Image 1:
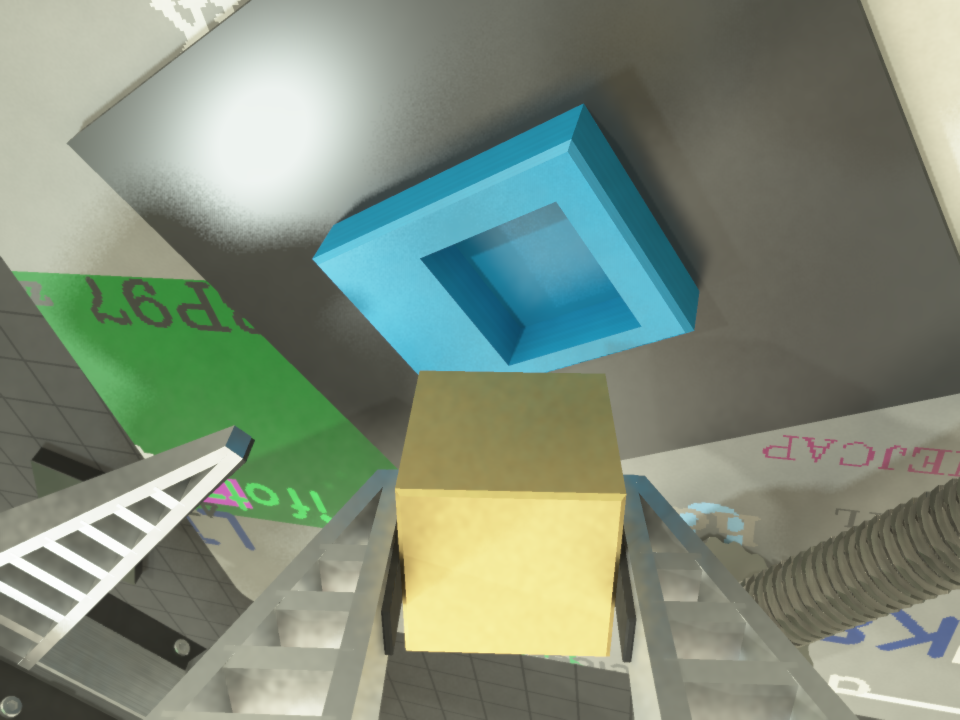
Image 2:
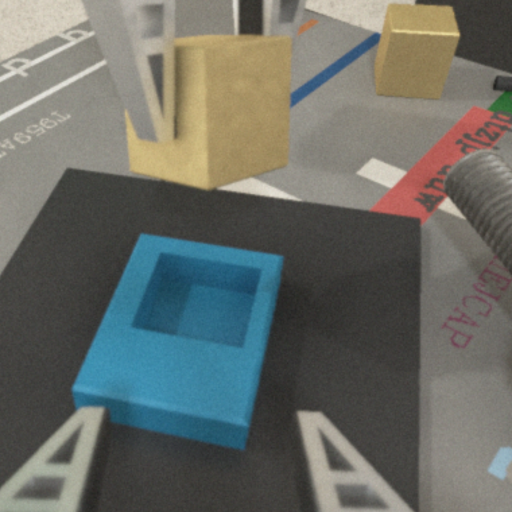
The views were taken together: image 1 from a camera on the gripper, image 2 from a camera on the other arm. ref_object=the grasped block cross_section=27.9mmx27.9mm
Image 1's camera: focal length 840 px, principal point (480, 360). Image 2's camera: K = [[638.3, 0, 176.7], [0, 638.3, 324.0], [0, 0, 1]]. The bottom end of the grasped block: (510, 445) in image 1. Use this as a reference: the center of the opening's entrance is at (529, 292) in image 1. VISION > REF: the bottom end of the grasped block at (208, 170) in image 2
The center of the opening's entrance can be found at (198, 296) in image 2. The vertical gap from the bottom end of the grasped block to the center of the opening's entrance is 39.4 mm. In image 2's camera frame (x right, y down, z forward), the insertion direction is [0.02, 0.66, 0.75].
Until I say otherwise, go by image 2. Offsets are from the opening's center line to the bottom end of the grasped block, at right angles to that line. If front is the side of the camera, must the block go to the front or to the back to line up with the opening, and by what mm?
To the front, 6.2 mm.

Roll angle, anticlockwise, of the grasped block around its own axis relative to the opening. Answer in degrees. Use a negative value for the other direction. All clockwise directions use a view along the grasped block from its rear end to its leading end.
-33

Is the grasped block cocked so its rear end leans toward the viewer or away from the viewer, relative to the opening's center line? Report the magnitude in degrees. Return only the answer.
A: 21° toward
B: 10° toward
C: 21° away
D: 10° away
C

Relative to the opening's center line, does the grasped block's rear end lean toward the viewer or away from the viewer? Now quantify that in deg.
Away, 21°

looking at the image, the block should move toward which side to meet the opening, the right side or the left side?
the left side

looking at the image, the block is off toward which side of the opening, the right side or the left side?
the right side

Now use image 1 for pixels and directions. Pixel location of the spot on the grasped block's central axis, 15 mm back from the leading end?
(509, 506)

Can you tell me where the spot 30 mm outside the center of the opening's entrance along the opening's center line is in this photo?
(491, 407)

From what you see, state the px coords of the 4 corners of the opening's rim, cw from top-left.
(419, 258), (556, 201), (641, 326), (508, 366)

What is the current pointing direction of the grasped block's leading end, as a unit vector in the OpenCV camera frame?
[0.04, -0.49, 0.87]

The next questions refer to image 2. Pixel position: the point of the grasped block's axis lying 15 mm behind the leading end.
(206, 107)

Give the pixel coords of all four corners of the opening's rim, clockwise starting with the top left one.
(160, 252), (262, 268), (242, 348), (130, 327)

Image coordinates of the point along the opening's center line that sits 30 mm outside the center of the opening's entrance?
(200, 215)

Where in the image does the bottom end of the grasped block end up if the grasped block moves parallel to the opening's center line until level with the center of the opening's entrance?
(205, 281)

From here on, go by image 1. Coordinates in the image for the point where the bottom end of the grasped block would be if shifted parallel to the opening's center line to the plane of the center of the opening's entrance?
(559, 284)

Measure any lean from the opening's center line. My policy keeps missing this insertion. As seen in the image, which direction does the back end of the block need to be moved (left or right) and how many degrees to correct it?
Left, 9 degrees

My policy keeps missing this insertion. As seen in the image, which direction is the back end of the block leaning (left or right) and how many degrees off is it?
Right, 9 degrees
